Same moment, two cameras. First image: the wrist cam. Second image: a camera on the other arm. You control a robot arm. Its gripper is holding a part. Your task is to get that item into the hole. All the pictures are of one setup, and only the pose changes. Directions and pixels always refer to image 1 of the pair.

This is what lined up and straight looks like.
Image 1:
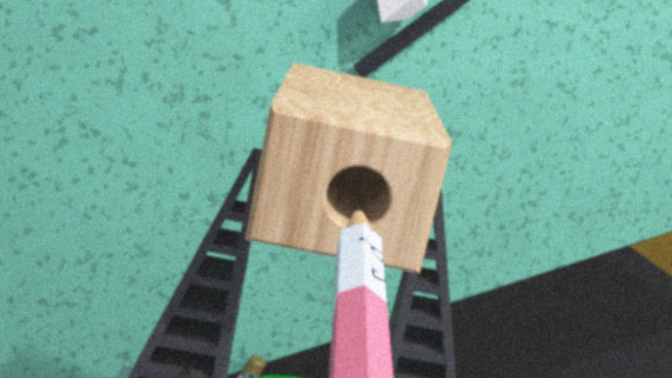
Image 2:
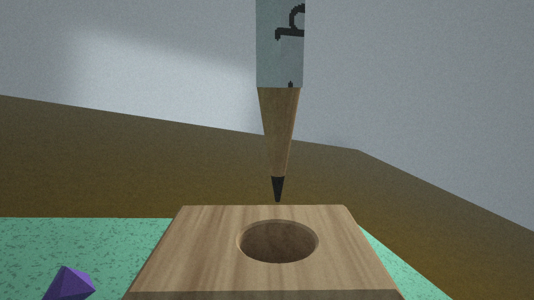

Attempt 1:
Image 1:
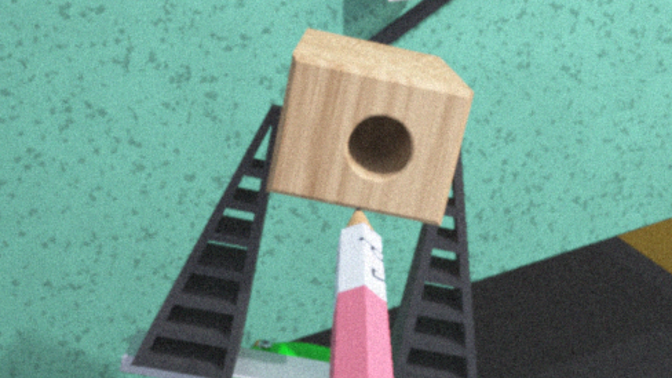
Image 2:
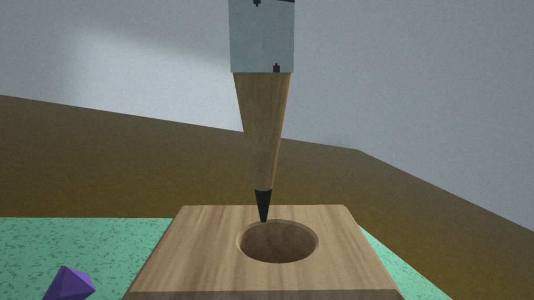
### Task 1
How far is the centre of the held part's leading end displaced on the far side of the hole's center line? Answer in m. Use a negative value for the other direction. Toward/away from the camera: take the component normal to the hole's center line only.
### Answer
0.0128
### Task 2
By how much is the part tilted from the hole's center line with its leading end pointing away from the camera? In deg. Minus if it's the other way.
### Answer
-1
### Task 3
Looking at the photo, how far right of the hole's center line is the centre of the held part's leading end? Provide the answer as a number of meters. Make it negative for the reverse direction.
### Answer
-0.0074
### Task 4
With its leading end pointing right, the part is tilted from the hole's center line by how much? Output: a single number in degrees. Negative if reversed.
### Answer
1
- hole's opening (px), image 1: [379, 148]
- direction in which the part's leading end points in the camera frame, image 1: [-0.03, -0.25, 0.97]

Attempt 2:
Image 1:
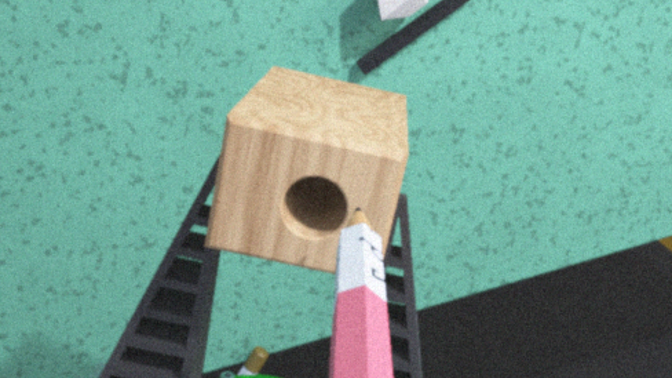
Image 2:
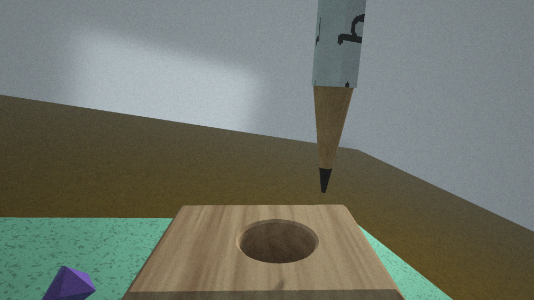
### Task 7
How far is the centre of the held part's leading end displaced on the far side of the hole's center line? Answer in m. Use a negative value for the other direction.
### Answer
-0.0059
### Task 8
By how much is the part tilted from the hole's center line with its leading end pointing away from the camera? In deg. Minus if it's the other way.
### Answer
2
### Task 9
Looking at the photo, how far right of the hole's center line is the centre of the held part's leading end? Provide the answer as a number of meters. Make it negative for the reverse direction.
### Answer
0.0114
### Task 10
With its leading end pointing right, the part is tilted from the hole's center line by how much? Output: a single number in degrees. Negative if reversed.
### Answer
-3
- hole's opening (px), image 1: [314, 208]
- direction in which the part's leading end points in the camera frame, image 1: [-0.03, -0.25, 0.97]

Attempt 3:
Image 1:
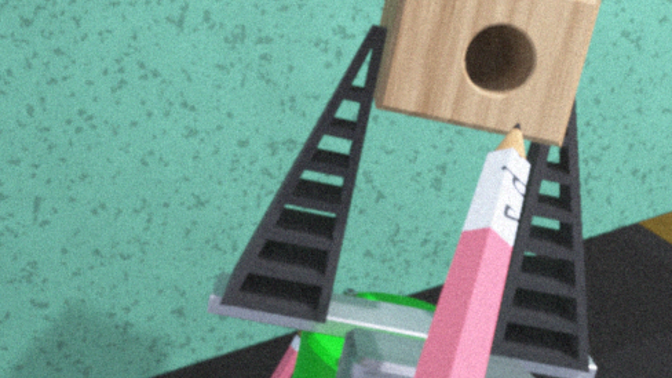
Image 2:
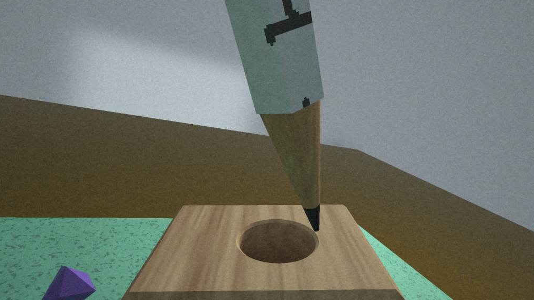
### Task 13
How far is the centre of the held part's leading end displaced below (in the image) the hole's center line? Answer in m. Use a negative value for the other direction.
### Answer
0.0147
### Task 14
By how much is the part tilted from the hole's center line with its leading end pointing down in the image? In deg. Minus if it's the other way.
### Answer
-12
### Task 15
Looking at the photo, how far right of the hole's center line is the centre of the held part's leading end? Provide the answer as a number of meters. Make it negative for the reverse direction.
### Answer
0.0033
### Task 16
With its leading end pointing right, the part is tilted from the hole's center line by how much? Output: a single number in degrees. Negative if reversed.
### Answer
17
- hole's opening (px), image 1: [499, 60]
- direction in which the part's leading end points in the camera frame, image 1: [0.26, -0.41, 0.87]

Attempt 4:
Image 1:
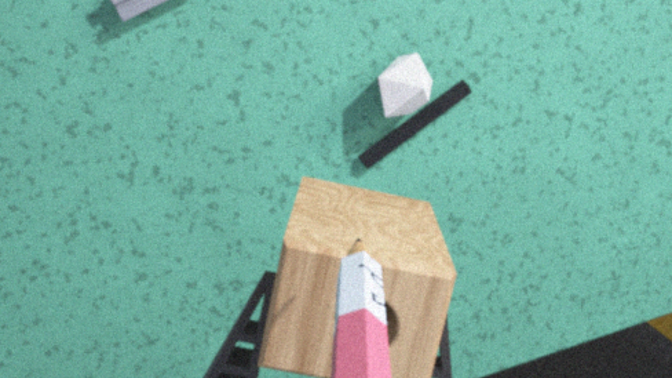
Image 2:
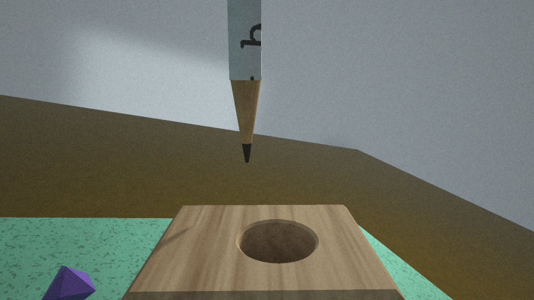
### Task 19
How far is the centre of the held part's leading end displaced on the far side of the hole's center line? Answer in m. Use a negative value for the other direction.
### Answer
-0.0289
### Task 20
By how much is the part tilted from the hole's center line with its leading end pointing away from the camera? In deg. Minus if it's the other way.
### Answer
0
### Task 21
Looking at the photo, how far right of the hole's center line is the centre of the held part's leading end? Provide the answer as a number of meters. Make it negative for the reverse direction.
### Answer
-0.0016
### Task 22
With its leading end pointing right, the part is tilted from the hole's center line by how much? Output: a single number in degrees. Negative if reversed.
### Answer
0
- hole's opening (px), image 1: [366, 326]
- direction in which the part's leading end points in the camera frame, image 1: [-0.03, -0.19, 0.98]

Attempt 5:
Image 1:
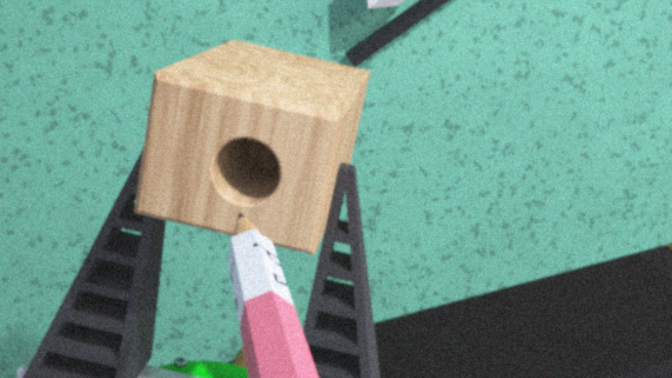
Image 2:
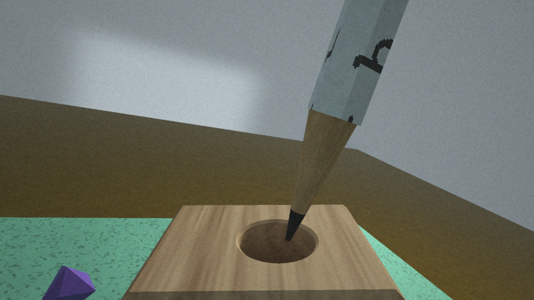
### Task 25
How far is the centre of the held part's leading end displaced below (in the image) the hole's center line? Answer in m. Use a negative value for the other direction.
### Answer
0.0100
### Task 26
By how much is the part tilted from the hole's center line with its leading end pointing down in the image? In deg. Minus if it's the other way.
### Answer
0
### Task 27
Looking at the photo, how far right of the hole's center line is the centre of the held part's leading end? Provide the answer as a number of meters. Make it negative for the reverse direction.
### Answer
-0.0006
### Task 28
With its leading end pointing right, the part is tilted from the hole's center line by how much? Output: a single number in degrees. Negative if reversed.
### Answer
-19
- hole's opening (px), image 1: [246, 172]
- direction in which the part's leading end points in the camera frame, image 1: [-0.25, -0.24, 0.94]
